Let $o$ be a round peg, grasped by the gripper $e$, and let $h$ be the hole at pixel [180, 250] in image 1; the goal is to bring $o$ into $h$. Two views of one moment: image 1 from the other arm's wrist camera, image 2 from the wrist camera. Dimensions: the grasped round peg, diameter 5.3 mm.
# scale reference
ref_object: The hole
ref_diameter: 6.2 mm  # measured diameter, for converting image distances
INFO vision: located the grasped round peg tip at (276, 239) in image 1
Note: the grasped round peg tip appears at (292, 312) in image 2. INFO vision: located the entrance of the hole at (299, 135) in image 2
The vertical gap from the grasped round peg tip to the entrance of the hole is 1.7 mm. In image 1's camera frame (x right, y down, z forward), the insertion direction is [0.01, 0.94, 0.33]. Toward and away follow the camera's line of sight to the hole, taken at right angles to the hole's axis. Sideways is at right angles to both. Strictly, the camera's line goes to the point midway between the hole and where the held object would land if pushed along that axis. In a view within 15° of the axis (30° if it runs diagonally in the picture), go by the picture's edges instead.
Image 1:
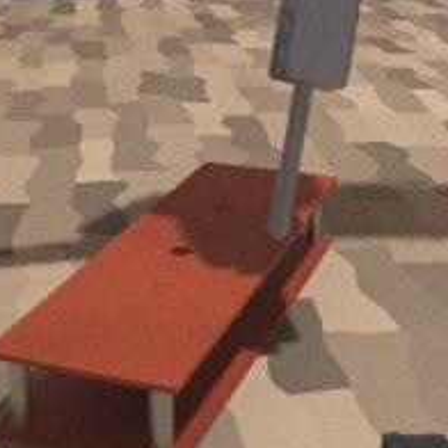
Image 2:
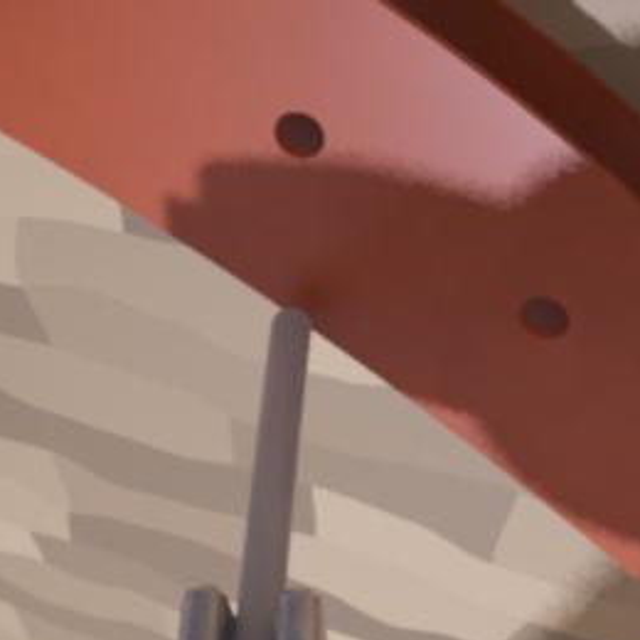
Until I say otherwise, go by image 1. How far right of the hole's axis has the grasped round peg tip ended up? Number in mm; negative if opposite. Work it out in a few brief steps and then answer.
Tip at (276, 239), hole at (180, 250)
Gap along the axis ≈ 1.7 mm
Pushed straight in, it lands at (275, 245)
Its miss has a component of 94.9 px right
Scale that way ≈ 3.81 px/mm
Offset = 94.9 / 3.81 = 24.9 mm
Answer: 24.9
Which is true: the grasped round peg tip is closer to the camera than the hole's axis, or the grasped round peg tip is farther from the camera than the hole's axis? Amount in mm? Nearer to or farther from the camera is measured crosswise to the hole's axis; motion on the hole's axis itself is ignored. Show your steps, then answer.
Image 1: tip at (276, 239), hole at (180, 250)
Image 2: tip at (292, 312), hole at (299, 135)
Let g be the gap along the axis, d the offset away from image 1's camera, and s the offset to the right in image 1
s ≈ 24.9 mm
In image 1 it looks 3.0 mm out along the axis: 0.93 g + 0.38 d - 0.02 s = 3.0
In image 2 it looks 15.2 mm across the axis (right is positive): 0.9 d + 0.43 s = 15.2
Solving: g = 1.7 mm, d = 5.0 mm
Answer: Farther, 5.0 mm
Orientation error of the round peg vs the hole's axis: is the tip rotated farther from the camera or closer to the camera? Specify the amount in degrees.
Closer, 19°
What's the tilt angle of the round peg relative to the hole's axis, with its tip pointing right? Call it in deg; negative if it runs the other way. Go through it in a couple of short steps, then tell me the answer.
Tip at (276, 239)
30 mm back along its center line: (296, 127)
If it were straight, that would be at (279, 129)
The difference has a component of 19.2 px right
At about 3.84 px/mm, that's 19.2 / 3.84 = 5.0 mm
Its back end leans asin(5.0 / 30) = 10° that way, so its tip points left
Answer: -10
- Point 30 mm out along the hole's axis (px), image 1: (181, 140)
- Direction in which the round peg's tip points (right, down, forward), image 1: [-0.18, 0.98, 0.01]
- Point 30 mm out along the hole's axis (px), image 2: (170, 274)
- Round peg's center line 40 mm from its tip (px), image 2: (261, 597)
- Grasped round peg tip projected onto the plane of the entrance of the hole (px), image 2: (298, 304)
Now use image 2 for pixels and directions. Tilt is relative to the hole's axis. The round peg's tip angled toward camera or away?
toward
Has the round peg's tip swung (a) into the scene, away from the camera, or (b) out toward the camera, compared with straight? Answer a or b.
b
